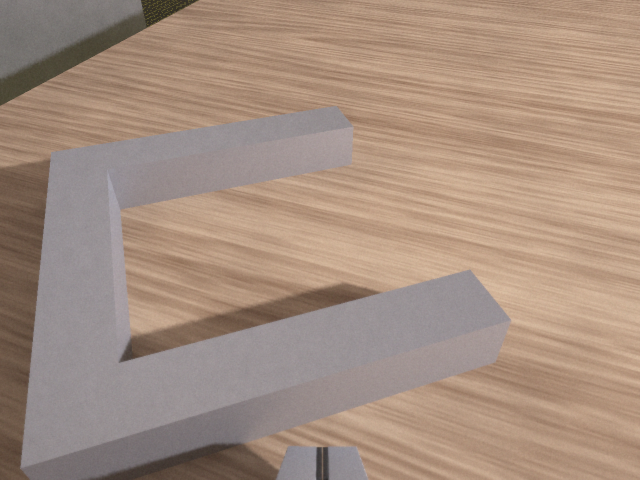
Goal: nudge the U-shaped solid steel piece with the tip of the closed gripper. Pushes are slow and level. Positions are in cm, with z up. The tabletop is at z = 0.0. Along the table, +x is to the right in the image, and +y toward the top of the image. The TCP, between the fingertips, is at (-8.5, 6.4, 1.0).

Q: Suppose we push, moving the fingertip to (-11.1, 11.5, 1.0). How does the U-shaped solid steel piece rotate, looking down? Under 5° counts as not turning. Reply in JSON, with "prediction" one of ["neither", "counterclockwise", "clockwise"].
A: {"prediction": "neither"}

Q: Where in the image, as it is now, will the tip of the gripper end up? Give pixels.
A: (244, 326)

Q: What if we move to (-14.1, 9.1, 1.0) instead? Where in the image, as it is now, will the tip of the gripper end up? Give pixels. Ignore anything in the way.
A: (137, 388)

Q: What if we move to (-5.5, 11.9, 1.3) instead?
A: (409, 310)
